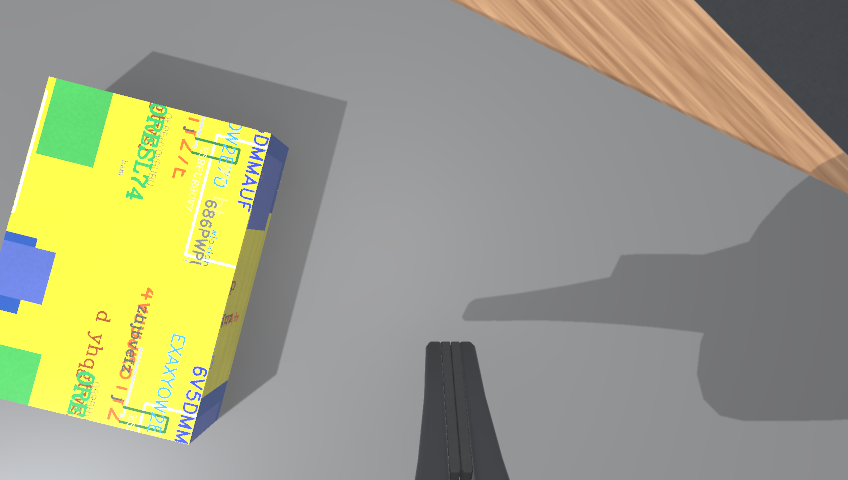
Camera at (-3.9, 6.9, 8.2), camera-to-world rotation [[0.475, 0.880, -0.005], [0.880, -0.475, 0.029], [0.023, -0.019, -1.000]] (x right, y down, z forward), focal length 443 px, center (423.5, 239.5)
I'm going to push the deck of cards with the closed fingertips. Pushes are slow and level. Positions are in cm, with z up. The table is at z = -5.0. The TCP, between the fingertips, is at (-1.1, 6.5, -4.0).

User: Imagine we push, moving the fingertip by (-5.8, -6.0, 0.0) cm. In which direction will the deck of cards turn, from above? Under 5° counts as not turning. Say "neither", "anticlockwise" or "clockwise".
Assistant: neither

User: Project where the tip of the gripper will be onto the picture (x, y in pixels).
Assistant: (152, 265)
